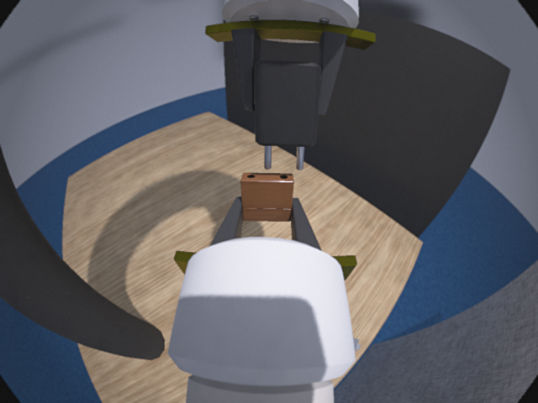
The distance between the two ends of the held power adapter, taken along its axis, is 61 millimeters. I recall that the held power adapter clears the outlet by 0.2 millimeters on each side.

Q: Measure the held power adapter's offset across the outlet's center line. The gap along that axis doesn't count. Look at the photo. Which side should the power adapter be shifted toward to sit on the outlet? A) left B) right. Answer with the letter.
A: A
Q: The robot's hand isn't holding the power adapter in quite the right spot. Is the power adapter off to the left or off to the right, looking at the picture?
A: It's off to the right.
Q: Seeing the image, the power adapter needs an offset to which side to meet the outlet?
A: The left
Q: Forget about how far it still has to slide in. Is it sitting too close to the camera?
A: No
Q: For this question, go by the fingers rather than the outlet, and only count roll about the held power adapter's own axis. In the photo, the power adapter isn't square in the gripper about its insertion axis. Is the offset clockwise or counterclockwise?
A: Counterclockwise
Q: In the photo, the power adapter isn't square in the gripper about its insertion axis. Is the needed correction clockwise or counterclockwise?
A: Clockwise
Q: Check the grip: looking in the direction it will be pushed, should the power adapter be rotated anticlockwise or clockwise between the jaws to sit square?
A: It should be rotated clockwise between the jaws.
